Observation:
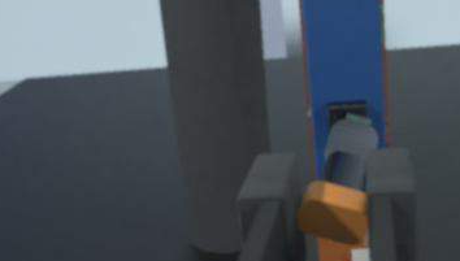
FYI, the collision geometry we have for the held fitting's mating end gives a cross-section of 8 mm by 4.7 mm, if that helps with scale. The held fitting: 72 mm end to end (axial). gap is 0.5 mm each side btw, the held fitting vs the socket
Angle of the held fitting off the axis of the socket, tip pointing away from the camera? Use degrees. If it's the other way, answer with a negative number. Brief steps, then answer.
If it were straight, the held fitting would be seen about 18° from end-on
It's seen about 18° from end-on
Its rear end leans 18 - 18 = 0°
=> 0
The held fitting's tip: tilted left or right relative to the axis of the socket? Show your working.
Tip at (357, 122)
50 mm back along its center line: (342, 183)
If it were straight, that would be at (363, 183)
The difference has a component of 20.7 px left
At about 4.06 px/mm, that's 20.7 / 4.06 = 5.1 mm
Its rear end leans asin(5.1 / 50) = 6° that way, so its tip points right
=> Right
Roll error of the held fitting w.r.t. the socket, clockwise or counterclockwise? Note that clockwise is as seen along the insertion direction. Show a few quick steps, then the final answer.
Across its tip, its midline runs from (346, 119) to (369, 125)
Matched to the socket, that would run from (345, 122) to (370, 122)
So it's rolled about 17° clockwise
=> Clockwise
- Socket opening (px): (347, 120)
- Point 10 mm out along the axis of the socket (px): (348, 129)
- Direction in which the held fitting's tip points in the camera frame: [0.08, -0.31, 0.95]
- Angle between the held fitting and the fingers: 3 degrees
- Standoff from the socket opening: 2.5 mm
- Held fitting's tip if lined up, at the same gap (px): (347, 122)
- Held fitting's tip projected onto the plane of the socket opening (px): (357, 120)
